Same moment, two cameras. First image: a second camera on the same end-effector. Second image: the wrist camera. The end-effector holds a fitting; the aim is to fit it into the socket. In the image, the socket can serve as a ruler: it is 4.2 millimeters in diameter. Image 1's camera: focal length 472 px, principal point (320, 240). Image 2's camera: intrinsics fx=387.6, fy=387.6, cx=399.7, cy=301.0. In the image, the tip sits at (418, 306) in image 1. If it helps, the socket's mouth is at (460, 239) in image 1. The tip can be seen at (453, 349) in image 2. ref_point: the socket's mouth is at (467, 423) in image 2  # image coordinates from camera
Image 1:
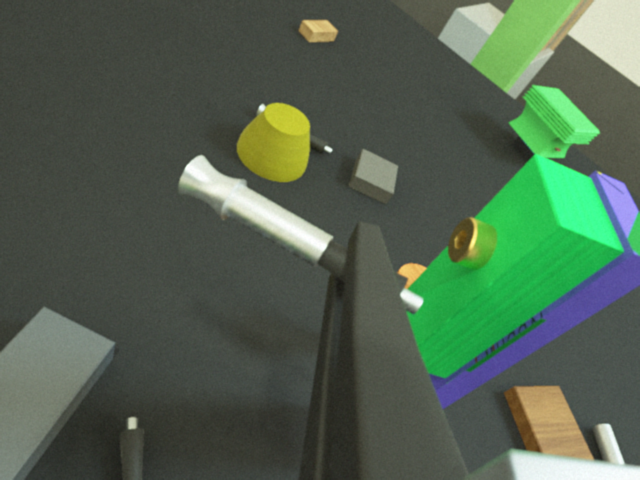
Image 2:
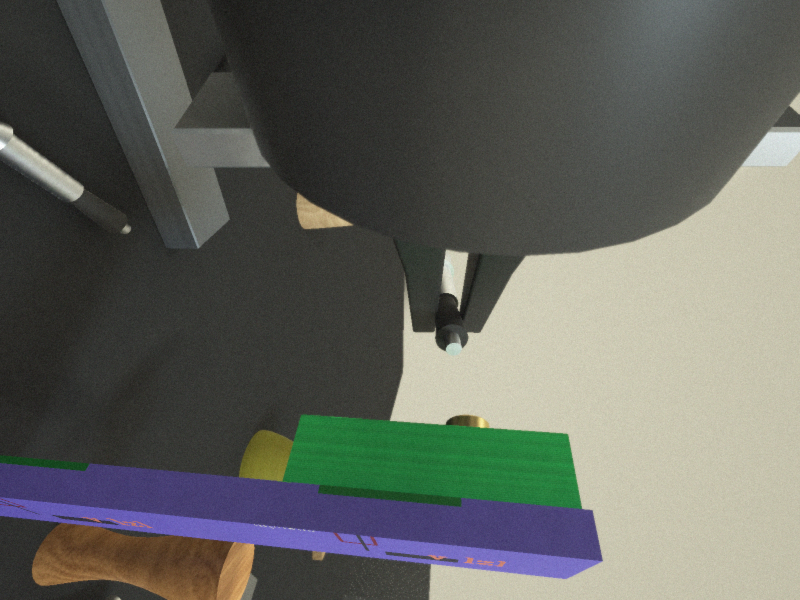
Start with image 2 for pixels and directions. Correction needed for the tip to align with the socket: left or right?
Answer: Right
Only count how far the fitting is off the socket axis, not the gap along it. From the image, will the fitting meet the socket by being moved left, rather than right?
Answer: No
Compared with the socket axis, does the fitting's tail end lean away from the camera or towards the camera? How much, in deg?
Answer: Away, 20.0°
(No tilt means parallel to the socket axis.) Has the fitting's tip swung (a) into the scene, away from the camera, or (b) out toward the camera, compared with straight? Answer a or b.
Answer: b
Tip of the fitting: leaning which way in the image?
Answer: Right
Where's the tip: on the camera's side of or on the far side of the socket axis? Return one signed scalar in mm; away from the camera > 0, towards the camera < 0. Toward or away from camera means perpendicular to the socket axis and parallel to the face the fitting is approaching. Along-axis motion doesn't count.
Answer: -19
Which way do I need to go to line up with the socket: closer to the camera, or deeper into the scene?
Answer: Deeper into the scene.
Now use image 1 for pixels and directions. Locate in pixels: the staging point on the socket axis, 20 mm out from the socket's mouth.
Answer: (380, 208)
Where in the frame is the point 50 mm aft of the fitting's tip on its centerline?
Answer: (207, 184)
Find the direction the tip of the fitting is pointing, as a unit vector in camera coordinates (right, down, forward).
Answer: [0.86, 0.50, -0.11]
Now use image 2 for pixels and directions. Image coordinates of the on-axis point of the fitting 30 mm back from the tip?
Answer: (443, 291)
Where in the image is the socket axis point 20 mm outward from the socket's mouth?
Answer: (466, 356)
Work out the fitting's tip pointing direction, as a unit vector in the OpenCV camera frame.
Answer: [-0.01, 0.47, -0.88]
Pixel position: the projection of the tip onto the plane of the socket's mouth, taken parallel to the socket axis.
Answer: (453, 384)
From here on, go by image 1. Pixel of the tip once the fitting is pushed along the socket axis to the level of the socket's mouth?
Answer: (457, 320)
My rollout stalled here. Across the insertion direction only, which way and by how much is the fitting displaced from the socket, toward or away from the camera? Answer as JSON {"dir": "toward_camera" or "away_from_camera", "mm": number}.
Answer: {"dir": "toward_camera", "mm": 11}
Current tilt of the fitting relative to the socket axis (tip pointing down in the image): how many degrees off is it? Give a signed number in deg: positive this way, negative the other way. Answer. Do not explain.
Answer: 9.8
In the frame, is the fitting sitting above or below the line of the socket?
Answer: Below
